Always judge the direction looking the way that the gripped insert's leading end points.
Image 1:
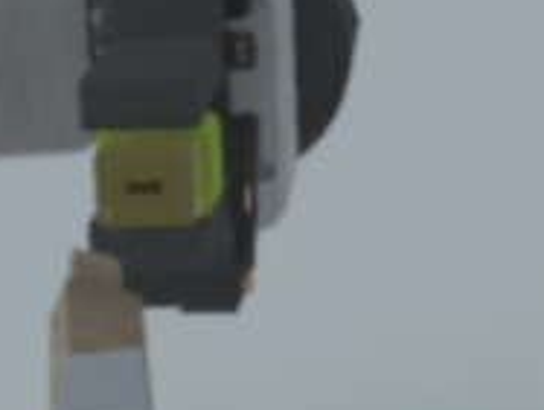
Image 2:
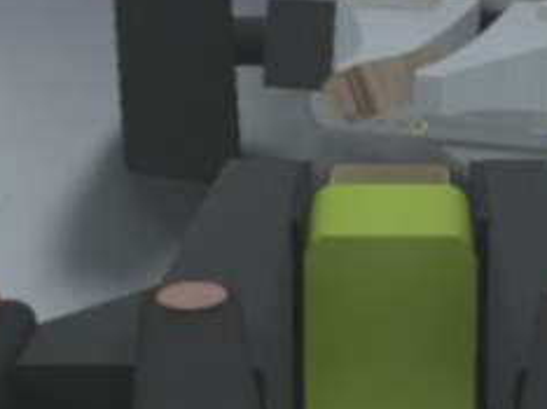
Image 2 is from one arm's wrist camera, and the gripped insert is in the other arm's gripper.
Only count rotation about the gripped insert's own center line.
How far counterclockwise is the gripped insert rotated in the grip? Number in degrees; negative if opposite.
-25.6
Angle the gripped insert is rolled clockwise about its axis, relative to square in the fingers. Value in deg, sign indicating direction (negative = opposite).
+25.6
